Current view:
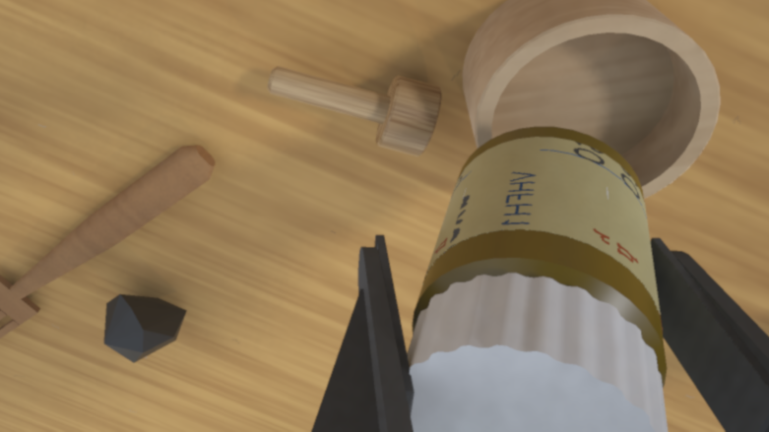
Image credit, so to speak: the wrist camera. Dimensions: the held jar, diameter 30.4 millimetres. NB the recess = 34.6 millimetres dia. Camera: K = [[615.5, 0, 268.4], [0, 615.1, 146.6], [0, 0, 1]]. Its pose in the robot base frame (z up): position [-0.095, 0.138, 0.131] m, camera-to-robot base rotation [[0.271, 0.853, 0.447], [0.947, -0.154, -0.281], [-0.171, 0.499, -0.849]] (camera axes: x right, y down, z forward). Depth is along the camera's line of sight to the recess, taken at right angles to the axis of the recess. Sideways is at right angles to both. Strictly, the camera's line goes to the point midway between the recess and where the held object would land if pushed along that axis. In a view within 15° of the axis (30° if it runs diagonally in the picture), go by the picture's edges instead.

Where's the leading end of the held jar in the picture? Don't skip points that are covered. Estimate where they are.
(544, 197)
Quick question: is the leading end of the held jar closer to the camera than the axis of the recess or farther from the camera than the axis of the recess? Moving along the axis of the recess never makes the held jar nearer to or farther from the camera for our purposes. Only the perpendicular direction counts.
Farther
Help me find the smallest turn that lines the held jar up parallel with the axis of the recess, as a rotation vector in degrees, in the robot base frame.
[-14, 4, 0]
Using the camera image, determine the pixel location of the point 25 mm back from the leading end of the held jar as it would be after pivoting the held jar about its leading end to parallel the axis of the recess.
(580, 295)
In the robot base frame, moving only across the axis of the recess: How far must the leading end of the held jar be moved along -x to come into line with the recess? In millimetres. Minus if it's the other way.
+8
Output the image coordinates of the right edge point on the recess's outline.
(697, 82)
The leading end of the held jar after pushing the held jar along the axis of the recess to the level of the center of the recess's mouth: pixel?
(534, 170)
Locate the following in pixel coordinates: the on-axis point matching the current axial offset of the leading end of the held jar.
(607, 149)
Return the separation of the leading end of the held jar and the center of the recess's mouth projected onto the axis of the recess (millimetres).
9
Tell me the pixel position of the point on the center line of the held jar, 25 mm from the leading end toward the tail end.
(535, 287)
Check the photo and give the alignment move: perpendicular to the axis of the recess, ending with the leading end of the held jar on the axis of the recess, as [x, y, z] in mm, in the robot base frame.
[-8.3, 10.4, 0.0]
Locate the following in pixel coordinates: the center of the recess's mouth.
(592, 123)
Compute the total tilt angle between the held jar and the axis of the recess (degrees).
14
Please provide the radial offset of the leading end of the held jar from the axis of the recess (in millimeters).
13
